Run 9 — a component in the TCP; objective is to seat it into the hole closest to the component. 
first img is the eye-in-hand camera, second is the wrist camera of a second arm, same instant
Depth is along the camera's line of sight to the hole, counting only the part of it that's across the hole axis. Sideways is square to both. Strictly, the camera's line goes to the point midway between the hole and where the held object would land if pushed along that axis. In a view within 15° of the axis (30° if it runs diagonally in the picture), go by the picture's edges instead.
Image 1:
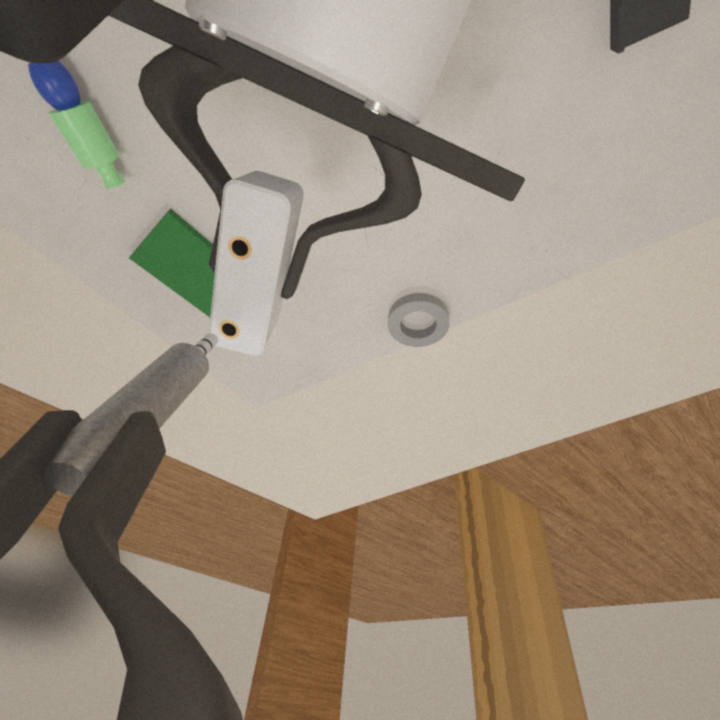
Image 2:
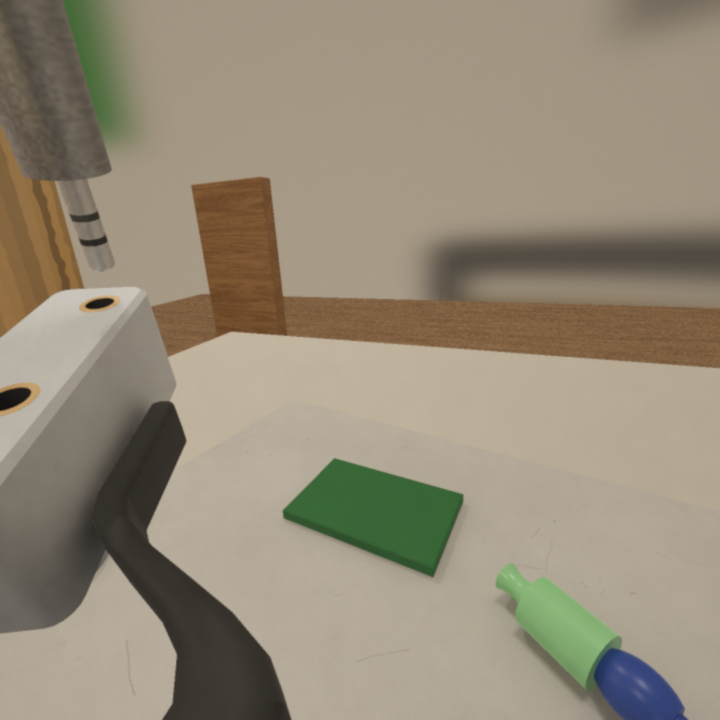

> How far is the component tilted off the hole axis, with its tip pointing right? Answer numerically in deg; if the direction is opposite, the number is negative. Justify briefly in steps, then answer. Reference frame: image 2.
Tip at [103, 268]
20 mm back along its center line: [50, 118]
If it were straight, that would be at [45, 116]
The difference has a component of 4.1 px right
At about 9.56 px/mm, that's 4.1 / 9.56 = 0.4 mm
Its rear end leans asin(0.4 / 20) = 1° that way, so its tip points left
Final answer: -1
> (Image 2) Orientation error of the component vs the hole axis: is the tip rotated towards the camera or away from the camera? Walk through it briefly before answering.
Tip at [103, 268]
20 mm back along its center line: [50, 118]
If it were straight, that would be at [45, 116]
The difference has a component of 0.9 px towards the camera
At about 0.51 px/mm, that's 0.9 / 0.51 = 1.8 mm
Its rear end leans asin(1.8 / 20) = 5° that way, so its tip points away from the camera
Final answer: away
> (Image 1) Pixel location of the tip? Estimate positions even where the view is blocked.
[212, 338]
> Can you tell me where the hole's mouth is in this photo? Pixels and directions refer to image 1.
[229, 329]
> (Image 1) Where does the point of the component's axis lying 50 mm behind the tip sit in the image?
[74, 473]
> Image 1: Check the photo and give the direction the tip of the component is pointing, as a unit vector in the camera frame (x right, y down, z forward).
[0.09, -0.44, 0.89]
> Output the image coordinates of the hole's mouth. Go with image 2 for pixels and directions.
[100, 303]
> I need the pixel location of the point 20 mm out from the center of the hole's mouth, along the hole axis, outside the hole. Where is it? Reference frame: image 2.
[43, 168]
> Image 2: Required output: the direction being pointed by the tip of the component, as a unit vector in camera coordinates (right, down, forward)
[-0.07, 0.78, 0.62]
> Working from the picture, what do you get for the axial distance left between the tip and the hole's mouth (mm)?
5.9 mm
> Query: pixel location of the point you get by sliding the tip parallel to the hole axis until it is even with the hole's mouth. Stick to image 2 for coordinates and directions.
[116, 302]
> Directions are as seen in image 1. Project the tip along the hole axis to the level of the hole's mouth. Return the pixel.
[220, 328]
